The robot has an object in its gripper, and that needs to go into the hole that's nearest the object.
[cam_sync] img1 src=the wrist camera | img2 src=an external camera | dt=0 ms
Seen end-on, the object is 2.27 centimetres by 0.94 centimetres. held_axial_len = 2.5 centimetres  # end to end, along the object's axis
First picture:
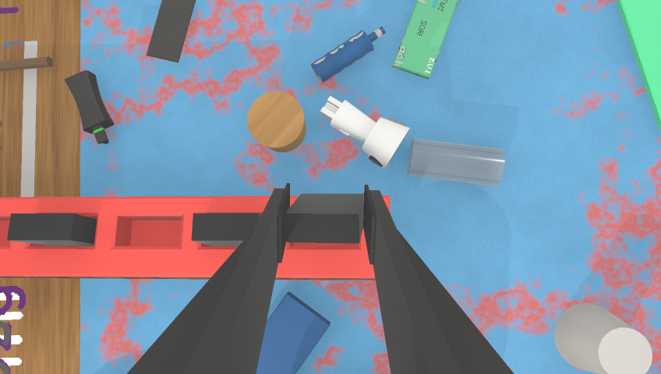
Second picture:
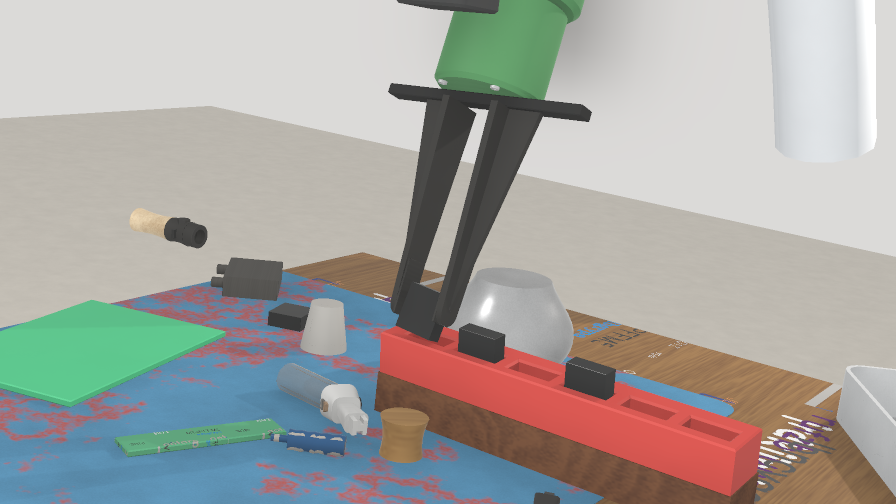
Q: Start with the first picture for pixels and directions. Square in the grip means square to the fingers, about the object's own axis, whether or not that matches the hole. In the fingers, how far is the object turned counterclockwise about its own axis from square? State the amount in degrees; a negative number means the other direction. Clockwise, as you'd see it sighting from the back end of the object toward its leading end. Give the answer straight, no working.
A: 3
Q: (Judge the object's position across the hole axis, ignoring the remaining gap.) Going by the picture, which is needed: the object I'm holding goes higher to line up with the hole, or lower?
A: lower
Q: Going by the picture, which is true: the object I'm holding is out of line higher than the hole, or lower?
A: higher
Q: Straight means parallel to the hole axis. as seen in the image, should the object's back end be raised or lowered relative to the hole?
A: it should be raised.
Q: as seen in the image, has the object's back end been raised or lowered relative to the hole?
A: it's been lowered.
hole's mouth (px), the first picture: (323, 230)
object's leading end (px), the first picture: (333, 206)
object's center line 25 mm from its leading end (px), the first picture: (321, 228)
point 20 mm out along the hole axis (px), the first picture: (319, 223)
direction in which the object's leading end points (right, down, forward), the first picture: [0.14, -0.23, 0.96]
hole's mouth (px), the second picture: (431, 336)
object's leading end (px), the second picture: (416, 333)
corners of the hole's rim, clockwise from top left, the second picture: (406, 333), (419, 327), (456, 339), (443, 345)
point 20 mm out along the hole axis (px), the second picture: (432, 301)
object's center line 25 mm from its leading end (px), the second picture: (433, 289)
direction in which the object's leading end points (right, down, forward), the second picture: [-0.36, 0.93, 0.02]
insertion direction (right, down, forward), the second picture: [-0.04, 0.94, 0.33]
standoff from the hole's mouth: 3 mm
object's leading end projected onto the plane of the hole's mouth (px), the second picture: (416, 339)
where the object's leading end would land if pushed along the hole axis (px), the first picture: (333, 207)
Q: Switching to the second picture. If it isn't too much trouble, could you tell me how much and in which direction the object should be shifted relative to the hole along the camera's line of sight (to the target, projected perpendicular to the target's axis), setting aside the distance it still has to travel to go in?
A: 5 mm away from the camera
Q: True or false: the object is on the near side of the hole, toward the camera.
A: True
